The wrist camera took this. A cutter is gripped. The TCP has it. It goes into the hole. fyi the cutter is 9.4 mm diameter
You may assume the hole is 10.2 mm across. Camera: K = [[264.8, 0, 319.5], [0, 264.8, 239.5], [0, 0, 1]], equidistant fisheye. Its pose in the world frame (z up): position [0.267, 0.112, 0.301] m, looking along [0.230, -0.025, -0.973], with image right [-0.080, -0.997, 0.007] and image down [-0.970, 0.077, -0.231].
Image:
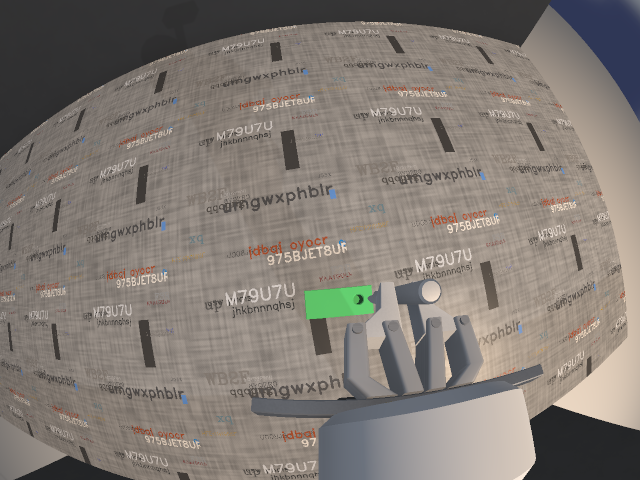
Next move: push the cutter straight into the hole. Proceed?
Yes. It's lined up and straight, so push it straight in.

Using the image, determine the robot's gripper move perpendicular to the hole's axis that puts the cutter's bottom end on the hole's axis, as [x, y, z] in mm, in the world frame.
[-0.2, -0.1, 0.0]

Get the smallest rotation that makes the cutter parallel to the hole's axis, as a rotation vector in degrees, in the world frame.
[0, 0, 0]
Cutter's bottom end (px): (373, 297)
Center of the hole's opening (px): (358, 299)
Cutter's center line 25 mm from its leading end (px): (381, 296)
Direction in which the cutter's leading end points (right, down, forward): [0.00, 0.23, 0.97]

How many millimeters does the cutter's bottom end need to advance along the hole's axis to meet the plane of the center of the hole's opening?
Unclear from nearly end-on: about 58 to 87 mm. A side view would help.
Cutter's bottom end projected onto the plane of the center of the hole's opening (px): (358, 299)
